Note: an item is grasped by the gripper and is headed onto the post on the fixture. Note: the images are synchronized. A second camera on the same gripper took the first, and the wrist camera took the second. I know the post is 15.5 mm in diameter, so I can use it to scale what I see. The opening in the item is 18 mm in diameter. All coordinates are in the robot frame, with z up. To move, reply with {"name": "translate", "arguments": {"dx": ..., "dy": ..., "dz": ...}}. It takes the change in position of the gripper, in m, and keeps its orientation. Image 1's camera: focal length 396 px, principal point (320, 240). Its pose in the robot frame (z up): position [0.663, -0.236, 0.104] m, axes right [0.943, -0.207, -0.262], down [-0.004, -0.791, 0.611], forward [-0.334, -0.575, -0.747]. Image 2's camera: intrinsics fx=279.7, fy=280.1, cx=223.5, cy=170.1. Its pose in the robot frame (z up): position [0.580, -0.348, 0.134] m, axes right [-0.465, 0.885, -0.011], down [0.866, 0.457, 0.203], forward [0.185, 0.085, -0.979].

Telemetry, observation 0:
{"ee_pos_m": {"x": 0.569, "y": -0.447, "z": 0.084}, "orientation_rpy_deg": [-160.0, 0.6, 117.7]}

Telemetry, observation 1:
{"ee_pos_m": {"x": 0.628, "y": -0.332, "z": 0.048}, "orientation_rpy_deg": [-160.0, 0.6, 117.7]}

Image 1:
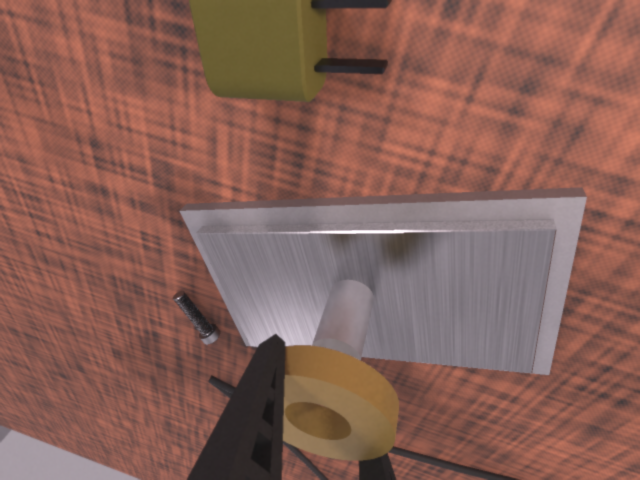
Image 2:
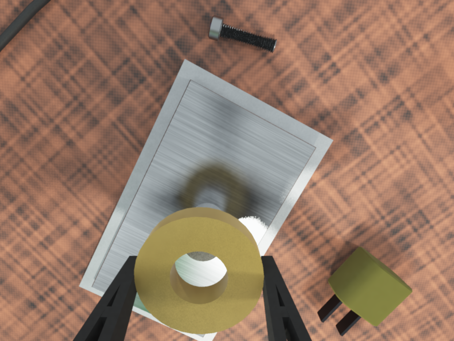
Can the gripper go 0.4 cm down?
{"name": "translate", "arguments": {"dx": 0.000, "dy": 0.000, "dz": -0.004}}

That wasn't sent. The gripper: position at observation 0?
{"x": 0.569, "y": -0.447, "z": 0.084}

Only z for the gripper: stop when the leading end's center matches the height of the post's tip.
{"name": "translate", "arguments": {"dx": 0.000, "dy": 0.000, "dz": -0.013}}

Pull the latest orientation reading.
[-160.0, 0.6, 117.7]
